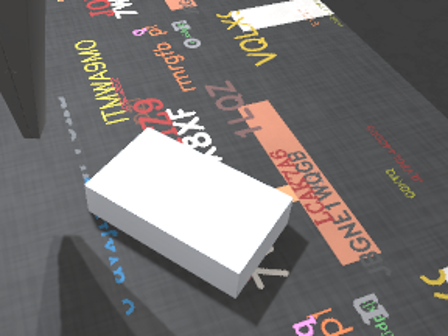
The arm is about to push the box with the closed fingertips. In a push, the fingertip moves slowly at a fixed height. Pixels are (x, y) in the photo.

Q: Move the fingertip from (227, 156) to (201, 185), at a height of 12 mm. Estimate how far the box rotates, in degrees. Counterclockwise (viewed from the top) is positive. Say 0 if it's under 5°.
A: 0
